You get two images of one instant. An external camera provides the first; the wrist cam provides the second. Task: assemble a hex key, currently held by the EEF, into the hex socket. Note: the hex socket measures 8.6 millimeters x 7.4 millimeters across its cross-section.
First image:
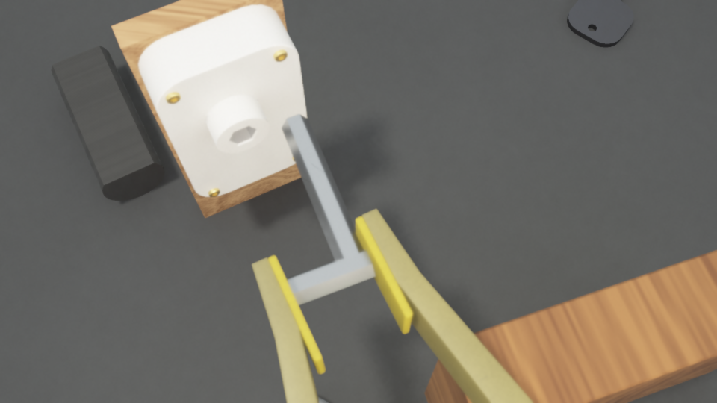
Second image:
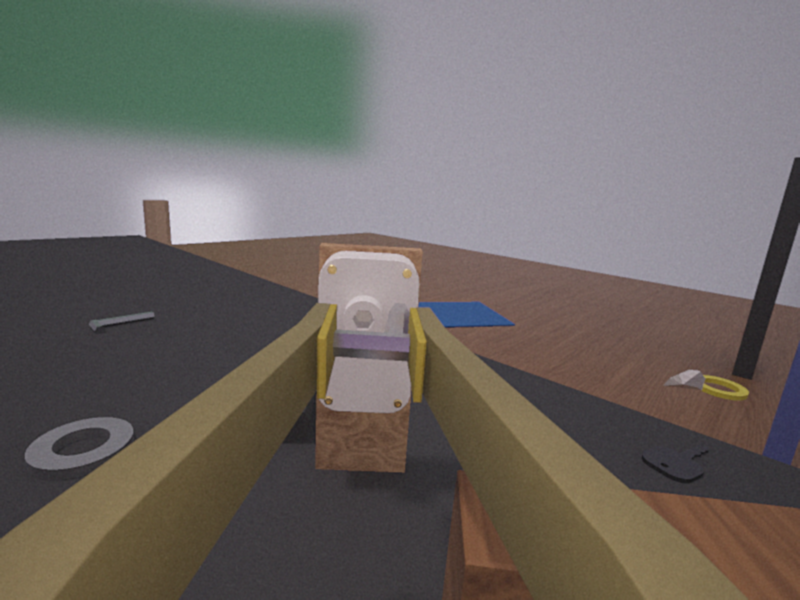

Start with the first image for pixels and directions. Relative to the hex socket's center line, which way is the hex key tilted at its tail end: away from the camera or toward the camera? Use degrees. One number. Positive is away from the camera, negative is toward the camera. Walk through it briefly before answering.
If it were straight, the hex key would be seen about 61° from end-on
It's seen about 55° from end-on
Its tail end leans 61 - 55 = 6° toward the camera, so its tip points away from the camera
Answer: -6
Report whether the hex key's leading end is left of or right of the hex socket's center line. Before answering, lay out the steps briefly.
Tip at (294, 122), hex socket at (243, 136)
Gap along the axis ≈ 5.7 mm
Pushed straight in, it lands at (286, 106)
Its miss has a component of 51.5 px right
Scale that way ≈ 3.5 px/mm
Offset = 51.5 / 3.5 = 14.7 mm
Answer: Right
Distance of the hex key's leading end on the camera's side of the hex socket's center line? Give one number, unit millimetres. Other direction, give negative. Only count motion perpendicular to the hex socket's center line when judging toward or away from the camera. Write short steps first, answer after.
The first image: tip at (294, 122), hex socket at (243, 136)
The second image: tip at (399, 311), hex socket at (363, 320)
Let g be the gap along the axis, d the offset away from the first image's camera, and s the offset to the right in the first image
s ≈ 14.7 mm
In the first image it looks 2.4 mm out along the axis: 0.86 g + 0.5 d - 0.02 s = 2.4
In the second image it looks -4.9 mm out along the axis: 0.32 g + 0.93 d - 0.17 s = -4.9
Solving: g = 5.8 mm, d = -4.6 mm
Answer: 4.6
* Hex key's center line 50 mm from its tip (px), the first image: (357, 273)
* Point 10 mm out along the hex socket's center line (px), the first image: (256, 163)
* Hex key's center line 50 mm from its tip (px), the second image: (394, 348)
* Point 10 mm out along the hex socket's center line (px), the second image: (362, 328)
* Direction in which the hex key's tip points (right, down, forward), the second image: [0.05, -0.17, 0.98]
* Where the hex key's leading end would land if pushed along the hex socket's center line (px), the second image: (398, 307)
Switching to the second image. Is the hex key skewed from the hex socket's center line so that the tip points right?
Yes
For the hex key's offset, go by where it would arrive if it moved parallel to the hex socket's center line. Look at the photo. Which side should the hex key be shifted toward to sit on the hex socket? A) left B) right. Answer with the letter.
A
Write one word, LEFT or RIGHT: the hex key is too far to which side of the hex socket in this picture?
RIGHT
